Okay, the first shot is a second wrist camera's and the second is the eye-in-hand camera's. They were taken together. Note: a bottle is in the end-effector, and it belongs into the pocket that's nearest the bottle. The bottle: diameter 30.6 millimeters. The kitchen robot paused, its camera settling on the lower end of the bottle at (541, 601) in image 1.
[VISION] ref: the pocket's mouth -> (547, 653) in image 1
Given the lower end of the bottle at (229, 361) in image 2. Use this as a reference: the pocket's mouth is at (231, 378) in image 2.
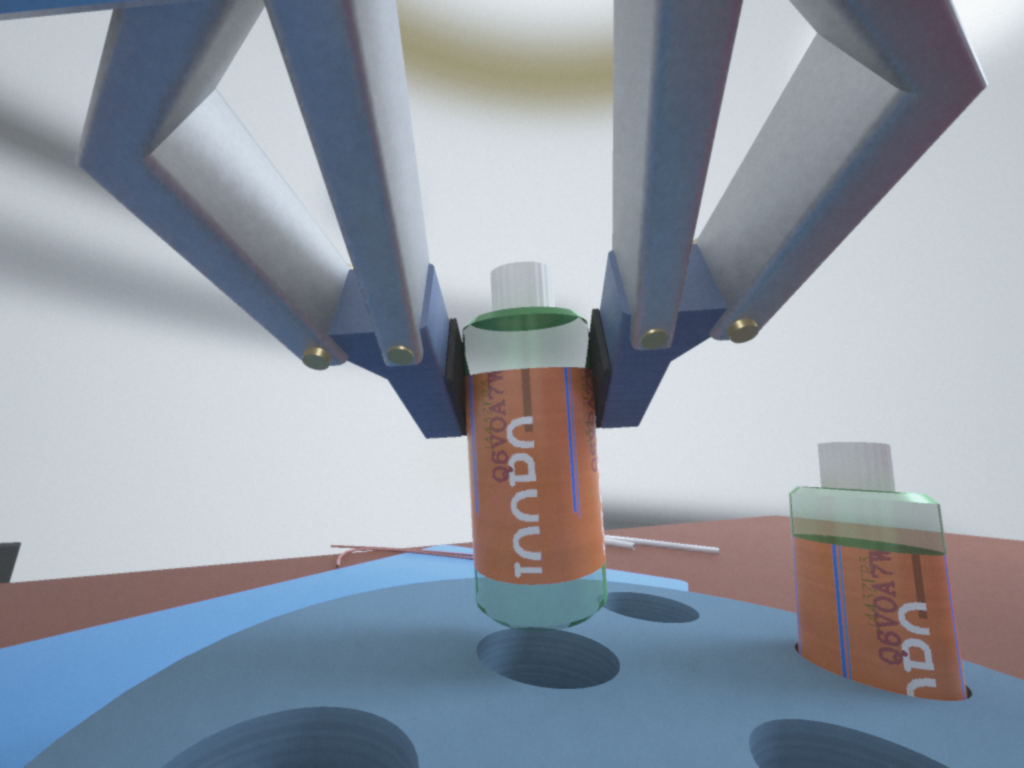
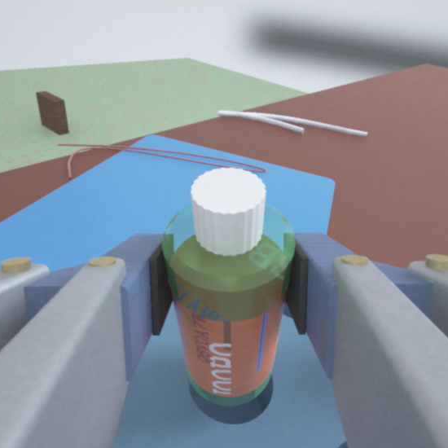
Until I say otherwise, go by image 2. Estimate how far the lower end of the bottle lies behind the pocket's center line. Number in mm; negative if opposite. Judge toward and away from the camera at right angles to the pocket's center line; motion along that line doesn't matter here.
0
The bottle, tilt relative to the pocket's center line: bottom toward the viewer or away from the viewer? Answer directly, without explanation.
away
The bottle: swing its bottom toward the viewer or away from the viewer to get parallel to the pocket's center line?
toward
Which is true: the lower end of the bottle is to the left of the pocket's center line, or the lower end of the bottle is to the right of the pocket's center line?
left
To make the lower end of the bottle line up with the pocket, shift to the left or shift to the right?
right
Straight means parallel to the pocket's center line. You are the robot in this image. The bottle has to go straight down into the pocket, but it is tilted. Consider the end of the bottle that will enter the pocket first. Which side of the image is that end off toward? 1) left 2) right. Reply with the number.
2
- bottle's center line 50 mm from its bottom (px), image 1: (528, 388)
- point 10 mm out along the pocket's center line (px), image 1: (549, 605)
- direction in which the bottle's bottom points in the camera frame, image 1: [0.06, 1.00, -0.07]
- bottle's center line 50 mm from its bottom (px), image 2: (228, 275)
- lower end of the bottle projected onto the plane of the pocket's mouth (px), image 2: (226, 378)
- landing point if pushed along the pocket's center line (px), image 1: (539, 652)
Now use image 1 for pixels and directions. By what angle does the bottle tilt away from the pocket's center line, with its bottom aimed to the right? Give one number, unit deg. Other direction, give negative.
+6.6
